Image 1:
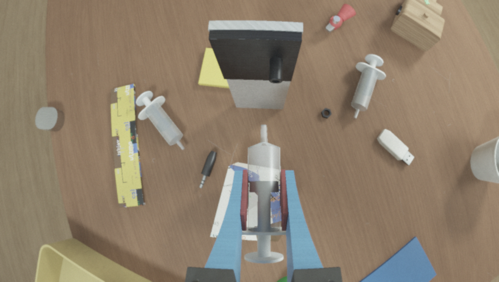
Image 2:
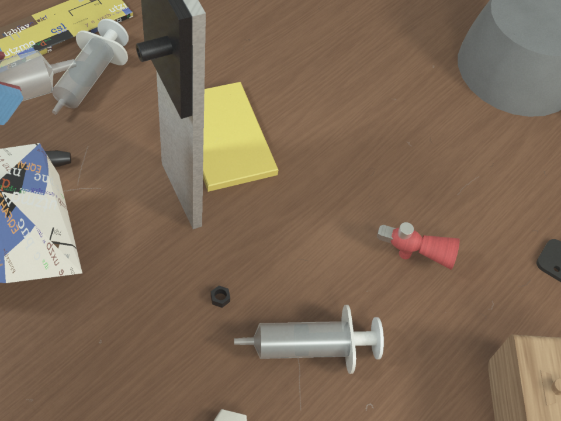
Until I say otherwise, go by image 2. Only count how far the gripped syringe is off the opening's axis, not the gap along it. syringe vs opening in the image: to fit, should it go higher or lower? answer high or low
low

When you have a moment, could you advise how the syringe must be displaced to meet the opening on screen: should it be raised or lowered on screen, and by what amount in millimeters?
Lowered, 2.7 mm

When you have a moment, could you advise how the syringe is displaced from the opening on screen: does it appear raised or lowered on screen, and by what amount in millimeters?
Raised, 2.7 mm

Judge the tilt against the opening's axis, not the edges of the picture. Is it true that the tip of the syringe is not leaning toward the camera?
Yes

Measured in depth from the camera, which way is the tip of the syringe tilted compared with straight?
Away from the camera

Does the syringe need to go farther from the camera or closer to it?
Closer to the camera, by 5.8 mm.

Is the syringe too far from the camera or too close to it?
Too far from the camera, by 5.8 mm.

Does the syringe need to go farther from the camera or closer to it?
Closer to the camera, by 5.8 mm.
